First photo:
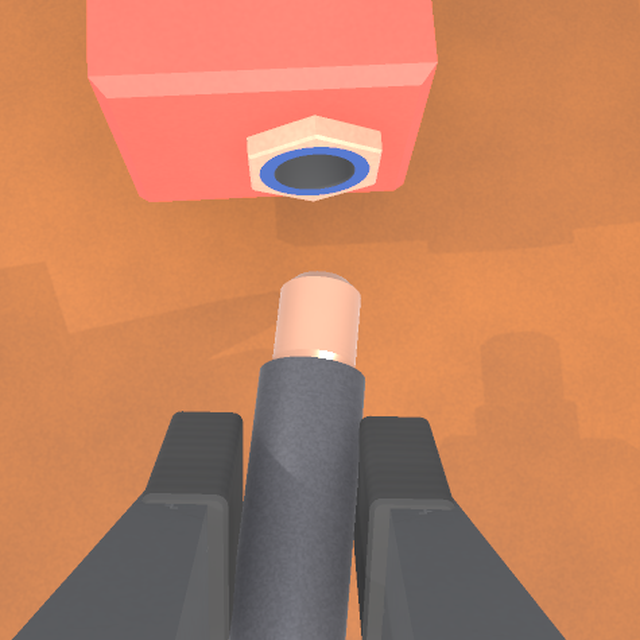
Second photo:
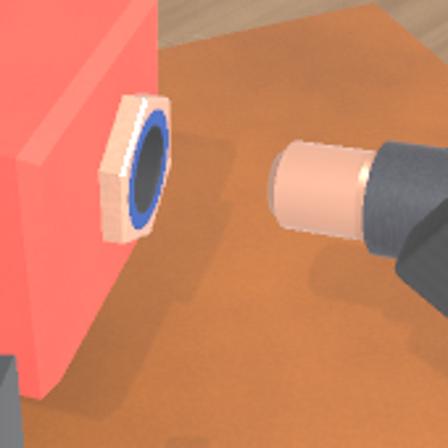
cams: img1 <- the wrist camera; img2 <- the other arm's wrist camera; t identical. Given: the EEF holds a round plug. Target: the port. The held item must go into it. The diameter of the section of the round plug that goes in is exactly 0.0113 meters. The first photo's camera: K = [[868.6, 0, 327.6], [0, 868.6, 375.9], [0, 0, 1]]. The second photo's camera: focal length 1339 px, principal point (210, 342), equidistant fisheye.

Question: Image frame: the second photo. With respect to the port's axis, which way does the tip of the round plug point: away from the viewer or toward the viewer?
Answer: Away

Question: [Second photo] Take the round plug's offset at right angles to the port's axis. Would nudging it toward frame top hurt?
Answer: Yes

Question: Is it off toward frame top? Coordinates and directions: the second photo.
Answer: Yes

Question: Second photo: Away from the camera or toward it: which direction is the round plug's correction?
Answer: Away from the camera.

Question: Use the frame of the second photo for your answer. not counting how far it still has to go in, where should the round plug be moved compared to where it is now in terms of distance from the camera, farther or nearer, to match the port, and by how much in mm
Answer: farther, 1 mm

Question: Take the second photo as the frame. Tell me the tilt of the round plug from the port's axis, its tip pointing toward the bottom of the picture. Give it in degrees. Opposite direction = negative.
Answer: 2

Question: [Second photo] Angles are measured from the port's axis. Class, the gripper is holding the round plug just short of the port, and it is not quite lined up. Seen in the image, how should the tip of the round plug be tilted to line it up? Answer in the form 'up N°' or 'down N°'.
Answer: up 2°
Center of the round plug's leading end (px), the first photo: (321, 284)
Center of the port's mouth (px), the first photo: (314, 172)
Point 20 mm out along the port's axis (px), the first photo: (323, 303)
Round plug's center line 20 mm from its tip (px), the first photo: (308, 419)
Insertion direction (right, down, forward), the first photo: [-0.07, -0.98, 0.20]
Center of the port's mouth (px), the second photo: (148, 169)
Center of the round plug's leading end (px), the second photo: (280, 183)
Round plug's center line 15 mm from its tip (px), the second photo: (390, 199)
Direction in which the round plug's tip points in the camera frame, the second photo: [-0.89, -0.18, 0.42]
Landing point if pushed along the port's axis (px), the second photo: (148, 159)
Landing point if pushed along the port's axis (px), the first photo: (313, 167)
